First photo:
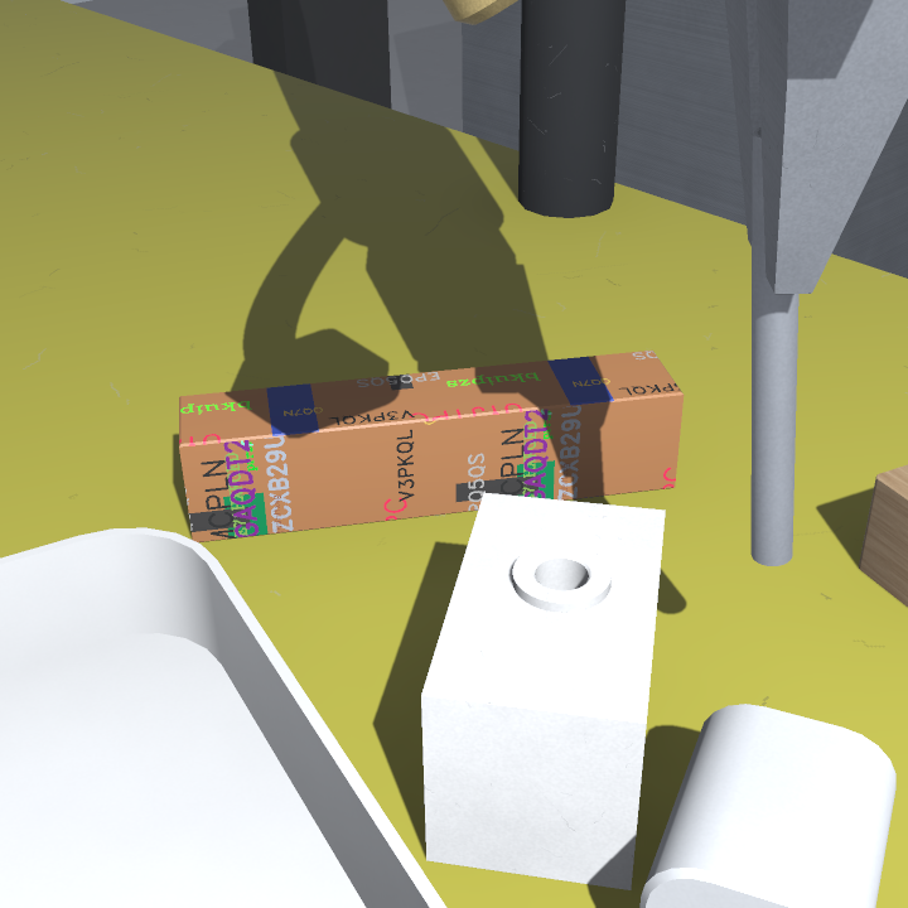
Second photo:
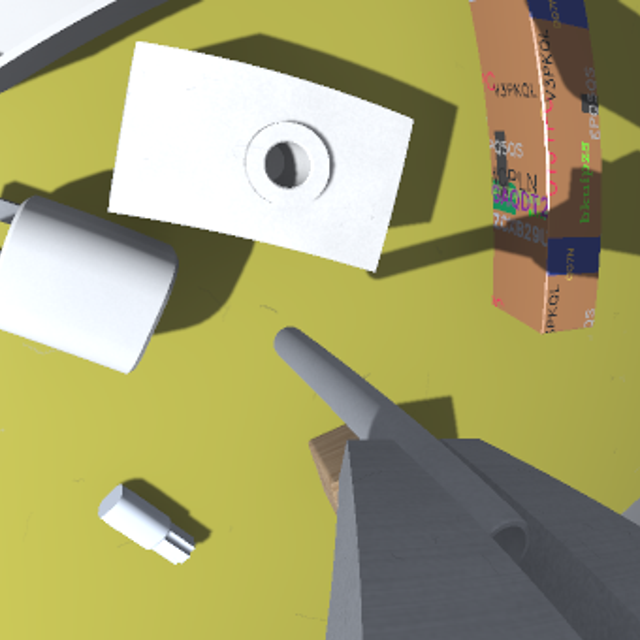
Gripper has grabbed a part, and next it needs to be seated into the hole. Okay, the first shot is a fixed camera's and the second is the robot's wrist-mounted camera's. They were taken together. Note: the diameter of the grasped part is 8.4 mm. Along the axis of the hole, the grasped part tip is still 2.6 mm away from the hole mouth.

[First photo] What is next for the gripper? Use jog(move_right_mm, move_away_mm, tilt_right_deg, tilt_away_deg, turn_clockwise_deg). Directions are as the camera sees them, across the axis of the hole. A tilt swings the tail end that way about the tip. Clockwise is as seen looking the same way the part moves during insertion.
jog(-42.4, -10.8, 6, 1, 0)
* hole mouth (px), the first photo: [561, 572]
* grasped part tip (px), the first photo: [771, 554]
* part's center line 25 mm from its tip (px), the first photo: [773, 452]
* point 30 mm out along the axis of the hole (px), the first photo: [567, 449]
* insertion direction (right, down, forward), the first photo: [0.01, 0.85, 0.53]
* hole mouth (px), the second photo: [289, 164]
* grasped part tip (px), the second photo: [289, 342]
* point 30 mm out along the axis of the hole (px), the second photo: [336, 172]
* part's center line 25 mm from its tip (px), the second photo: [323, 372]
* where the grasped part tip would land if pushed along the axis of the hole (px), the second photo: [286, 339]
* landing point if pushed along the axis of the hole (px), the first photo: [770, 564]

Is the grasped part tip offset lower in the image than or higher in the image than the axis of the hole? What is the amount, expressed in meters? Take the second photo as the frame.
0.0436 m lower

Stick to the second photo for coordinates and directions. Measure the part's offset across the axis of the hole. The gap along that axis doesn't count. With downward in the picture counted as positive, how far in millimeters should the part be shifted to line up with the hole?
-43.6 mm
